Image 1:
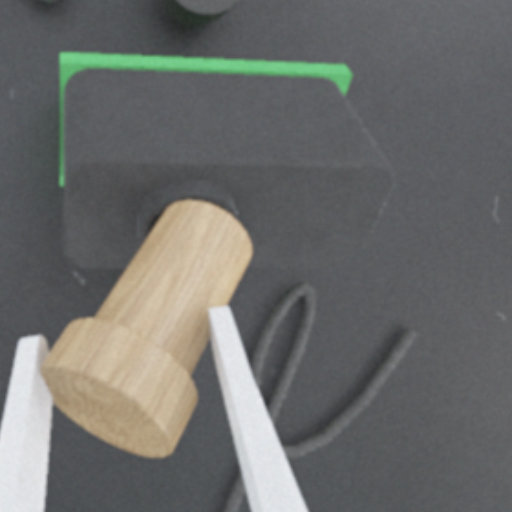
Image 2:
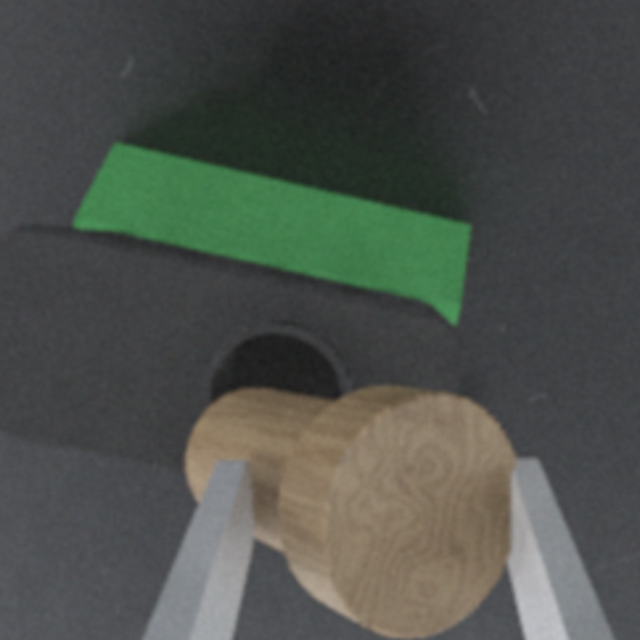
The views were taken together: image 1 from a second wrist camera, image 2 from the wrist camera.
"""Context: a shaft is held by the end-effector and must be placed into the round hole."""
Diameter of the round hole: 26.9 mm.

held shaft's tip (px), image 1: (209, 232)
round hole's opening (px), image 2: (276, 399)
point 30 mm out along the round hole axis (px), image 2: (255, 429)
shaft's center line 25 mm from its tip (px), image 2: (311, 476)
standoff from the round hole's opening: 9.6 mm
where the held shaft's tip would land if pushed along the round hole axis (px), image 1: (203, 209)
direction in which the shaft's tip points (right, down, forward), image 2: [-0.58, -0.09, 0.81]
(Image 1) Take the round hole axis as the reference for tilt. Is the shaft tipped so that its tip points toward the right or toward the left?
Its tip points toward the right.
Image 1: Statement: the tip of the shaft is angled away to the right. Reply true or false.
true
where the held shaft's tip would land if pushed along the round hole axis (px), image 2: (254, 444)
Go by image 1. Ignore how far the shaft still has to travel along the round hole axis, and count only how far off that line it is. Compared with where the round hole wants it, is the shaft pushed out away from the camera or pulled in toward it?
Pulled in
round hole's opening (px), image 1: (189, 235)
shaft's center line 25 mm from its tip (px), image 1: (169, 299)
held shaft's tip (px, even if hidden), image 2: (247, 455)
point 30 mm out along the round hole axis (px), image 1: (207, 313)
